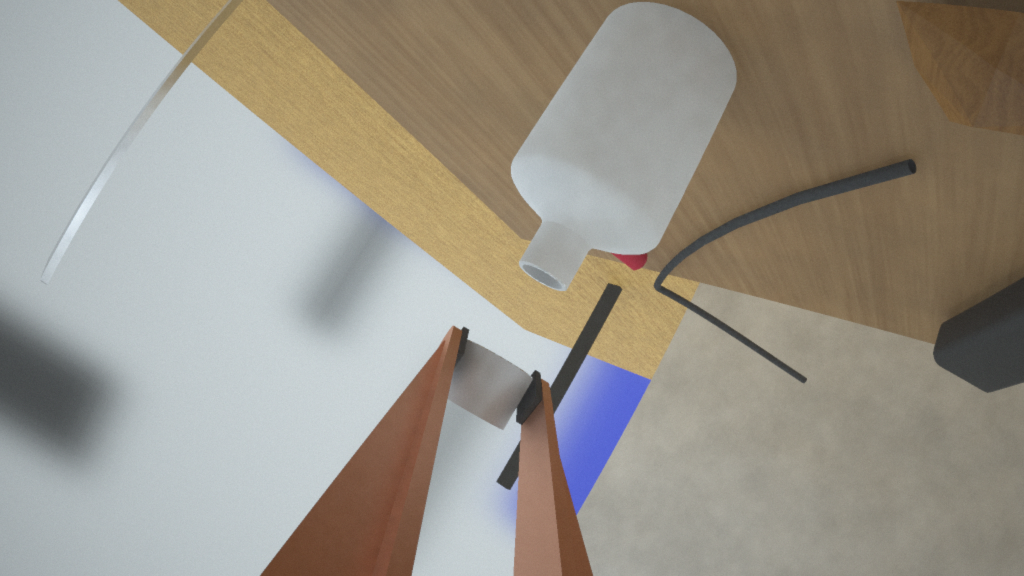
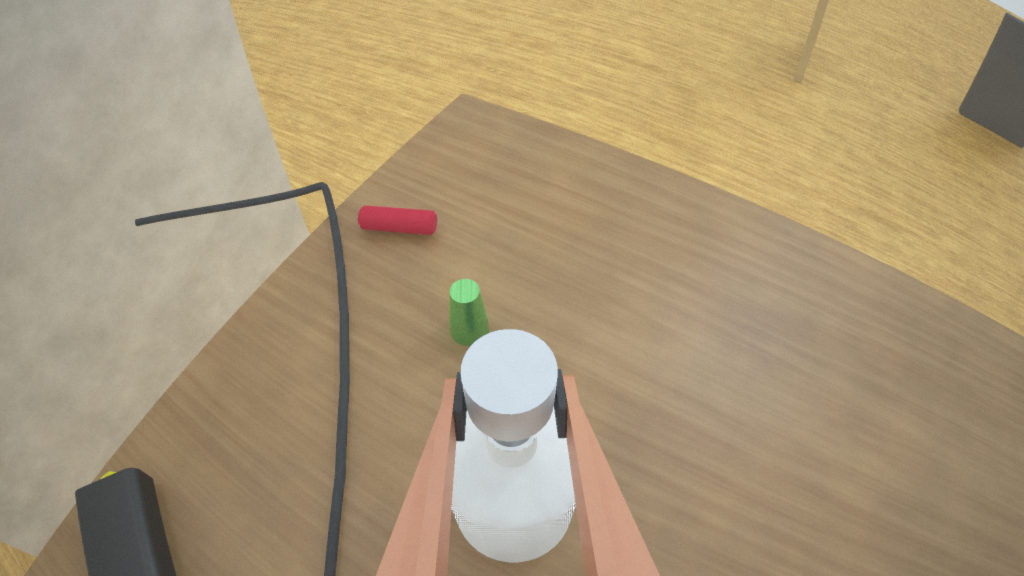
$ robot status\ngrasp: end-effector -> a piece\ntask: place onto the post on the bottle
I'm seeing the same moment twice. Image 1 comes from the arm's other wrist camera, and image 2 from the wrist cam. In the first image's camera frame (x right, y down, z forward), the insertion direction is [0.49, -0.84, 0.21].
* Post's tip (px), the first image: (542, 277)
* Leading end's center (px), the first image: (498, 358)
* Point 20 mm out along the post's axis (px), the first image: (509, 333)
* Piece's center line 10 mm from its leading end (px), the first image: (481, 388)
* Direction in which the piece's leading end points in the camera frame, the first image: [0.49, -0.84, 0.21]
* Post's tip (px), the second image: (511, 426)
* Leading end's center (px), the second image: (510, 401)
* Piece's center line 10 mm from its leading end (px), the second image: (509, 384)
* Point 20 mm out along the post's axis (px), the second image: (510, 398)
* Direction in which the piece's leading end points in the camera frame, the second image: [-0.01, 0.60, 0.80]
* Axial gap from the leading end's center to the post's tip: 28.6 mm
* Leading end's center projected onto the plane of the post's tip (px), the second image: (511, 441)
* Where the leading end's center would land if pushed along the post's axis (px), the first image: (547, 275)
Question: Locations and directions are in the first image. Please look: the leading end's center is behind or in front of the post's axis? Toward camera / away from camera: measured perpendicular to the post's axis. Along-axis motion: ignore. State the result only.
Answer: In front
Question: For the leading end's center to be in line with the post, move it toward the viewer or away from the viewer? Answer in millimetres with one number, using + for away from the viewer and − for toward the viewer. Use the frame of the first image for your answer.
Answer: 4.8
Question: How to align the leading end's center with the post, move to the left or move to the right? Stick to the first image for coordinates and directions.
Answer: Left
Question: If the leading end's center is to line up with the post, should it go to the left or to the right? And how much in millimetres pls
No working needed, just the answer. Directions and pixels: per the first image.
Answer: 1.1 mm left
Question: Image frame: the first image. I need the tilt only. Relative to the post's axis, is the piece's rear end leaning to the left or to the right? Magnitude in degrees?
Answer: 0°
